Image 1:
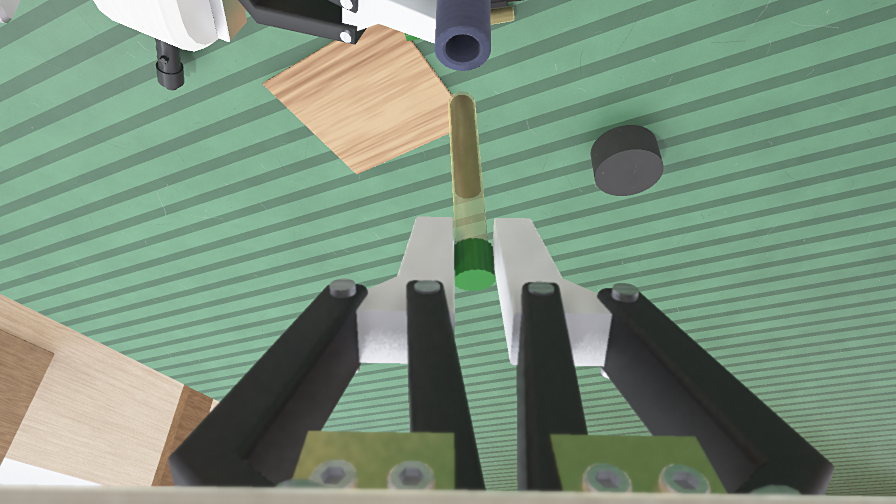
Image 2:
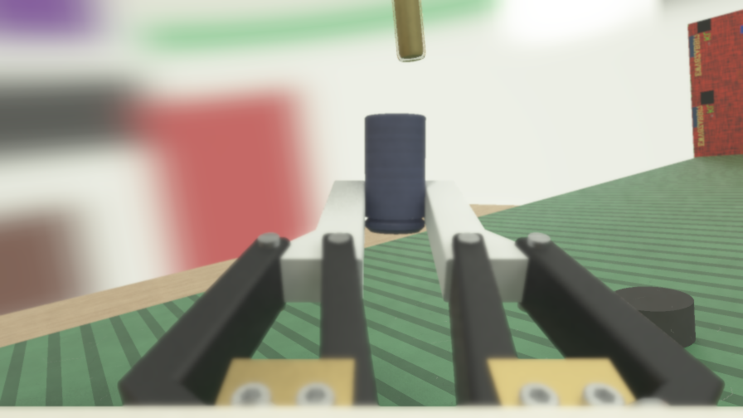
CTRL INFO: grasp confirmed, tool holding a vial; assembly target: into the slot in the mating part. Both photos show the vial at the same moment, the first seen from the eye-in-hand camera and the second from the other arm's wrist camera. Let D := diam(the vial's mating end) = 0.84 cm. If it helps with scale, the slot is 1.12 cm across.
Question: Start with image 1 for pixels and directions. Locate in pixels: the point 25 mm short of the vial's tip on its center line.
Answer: (465, 161)
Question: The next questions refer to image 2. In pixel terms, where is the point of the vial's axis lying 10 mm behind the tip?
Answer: (408, 23)
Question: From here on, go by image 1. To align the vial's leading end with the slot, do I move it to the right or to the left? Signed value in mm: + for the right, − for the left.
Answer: 0.1
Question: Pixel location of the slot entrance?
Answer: (462, 50)
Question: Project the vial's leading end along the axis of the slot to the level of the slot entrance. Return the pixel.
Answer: (462, 62)
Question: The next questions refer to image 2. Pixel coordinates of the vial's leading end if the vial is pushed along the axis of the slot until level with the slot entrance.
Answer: (411, 116)
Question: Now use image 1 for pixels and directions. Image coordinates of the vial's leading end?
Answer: (461, 101)
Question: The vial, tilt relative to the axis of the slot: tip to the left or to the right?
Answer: left
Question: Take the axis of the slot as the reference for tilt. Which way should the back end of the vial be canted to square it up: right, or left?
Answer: It should be canted left.
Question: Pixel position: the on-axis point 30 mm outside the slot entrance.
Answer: (461, 124)
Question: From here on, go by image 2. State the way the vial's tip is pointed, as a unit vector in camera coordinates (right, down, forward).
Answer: [0.10, 0.99, 0.05]
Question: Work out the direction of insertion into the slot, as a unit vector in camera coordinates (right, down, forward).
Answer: [0.00, 1.00, 0.09]
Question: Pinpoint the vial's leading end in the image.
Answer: (411, 58)
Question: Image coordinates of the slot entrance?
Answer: (395, 116)
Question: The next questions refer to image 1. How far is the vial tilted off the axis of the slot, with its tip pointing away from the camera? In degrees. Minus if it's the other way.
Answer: 5.1
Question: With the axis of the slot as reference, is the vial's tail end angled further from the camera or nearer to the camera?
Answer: nearer
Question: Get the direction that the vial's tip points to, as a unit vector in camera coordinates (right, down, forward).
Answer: [-0.04, -0.84, 0.55]
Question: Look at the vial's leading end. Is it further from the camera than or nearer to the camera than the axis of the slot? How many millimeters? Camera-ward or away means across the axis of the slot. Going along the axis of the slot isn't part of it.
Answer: 4.8 mm further
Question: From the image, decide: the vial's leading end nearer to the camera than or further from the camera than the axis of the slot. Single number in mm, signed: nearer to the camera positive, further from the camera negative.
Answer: -4.8
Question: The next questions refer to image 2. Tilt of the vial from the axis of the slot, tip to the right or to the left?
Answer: right
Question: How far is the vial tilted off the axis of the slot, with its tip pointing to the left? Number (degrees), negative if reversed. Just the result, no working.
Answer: -5.8
